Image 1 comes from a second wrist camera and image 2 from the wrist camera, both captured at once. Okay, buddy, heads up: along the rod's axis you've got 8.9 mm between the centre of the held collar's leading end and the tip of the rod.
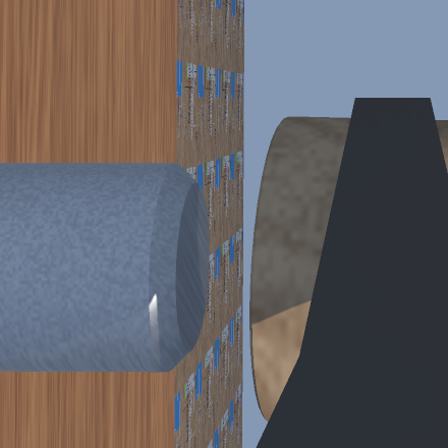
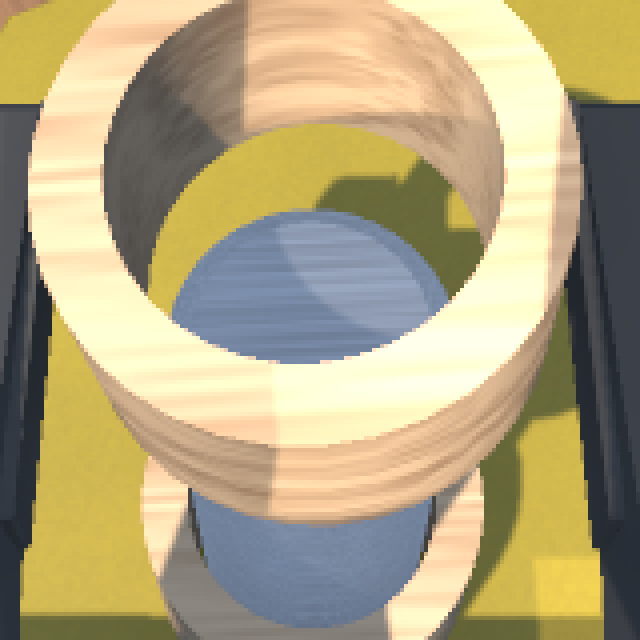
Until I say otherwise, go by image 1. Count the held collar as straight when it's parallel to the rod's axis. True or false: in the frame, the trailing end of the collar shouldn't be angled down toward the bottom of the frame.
True

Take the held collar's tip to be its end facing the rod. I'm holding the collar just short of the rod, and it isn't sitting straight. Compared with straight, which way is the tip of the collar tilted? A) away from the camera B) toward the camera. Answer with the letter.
A

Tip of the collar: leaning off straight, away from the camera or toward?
Away
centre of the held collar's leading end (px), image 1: [281, 265]
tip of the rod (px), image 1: [194, 265]
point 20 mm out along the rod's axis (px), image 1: [390, 265]
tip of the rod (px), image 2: [312, 334]
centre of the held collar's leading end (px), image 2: [317, 280]
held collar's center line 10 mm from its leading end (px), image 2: [310, 223]
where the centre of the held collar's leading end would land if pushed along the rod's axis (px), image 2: [317, 331]
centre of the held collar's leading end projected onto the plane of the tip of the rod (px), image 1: [194, 265]

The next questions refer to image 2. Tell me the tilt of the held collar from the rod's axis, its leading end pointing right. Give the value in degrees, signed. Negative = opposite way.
3

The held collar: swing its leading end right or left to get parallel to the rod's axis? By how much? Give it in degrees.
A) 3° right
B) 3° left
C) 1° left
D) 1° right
B
